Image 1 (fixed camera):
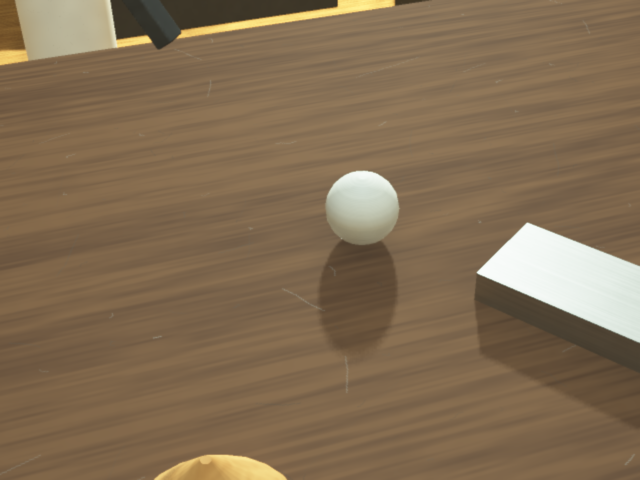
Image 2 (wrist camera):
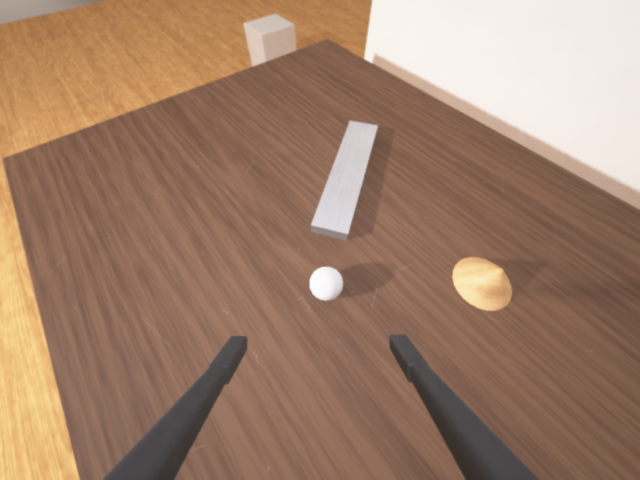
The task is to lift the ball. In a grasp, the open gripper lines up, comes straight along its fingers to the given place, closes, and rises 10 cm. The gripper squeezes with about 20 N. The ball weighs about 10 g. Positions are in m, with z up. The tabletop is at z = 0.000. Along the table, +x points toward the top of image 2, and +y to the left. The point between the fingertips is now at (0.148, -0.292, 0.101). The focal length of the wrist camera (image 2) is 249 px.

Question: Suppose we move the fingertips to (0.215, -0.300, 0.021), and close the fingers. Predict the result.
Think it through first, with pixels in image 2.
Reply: Open fingertips: (286, 280) and (366, 279)
Their height above the table: 0.021 m
Way in: clear.
The fingers overlap it by 0.013 m from their tips.
Width at the pads: 0.030 m
Once gripped, the pads press on it about 15° from head-on.
Weight: about 10 g
Center of mass: (326, 283)
The pads can hold that.
Answer: It's held firmly, and lifts cleanly.

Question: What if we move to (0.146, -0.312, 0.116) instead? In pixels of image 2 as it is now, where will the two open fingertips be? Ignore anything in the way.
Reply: (279, 341) and (436, 340)

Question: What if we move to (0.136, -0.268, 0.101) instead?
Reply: (196, 367) and (345, 365)
